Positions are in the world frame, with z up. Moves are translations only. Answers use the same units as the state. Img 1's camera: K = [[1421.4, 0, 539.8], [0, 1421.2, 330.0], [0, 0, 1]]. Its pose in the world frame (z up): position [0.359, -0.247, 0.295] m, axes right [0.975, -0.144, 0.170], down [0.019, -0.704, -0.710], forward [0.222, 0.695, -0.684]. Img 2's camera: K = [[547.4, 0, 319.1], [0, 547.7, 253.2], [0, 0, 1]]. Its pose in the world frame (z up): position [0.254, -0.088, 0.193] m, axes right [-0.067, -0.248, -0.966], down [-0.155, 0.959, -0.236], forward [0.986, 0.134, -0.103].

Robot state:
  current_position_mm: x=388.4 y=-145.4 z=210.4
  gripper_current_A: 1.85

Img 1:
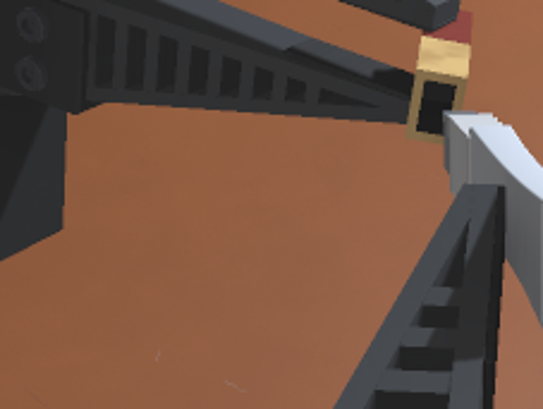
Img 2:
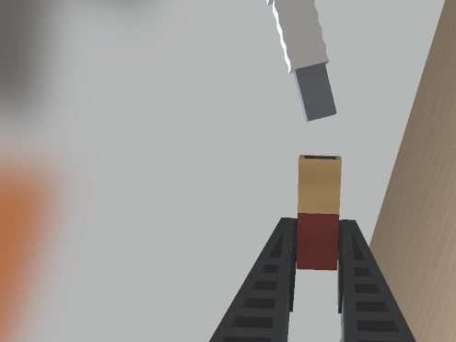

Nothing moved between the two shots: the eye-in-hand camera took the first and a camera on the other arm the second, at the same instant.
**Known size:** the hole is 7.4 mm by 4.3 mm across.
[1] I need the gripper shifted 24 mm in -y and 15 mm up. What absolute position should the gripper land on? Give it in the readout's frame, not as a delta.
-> x=388.4 y=-169.4 z=225.4
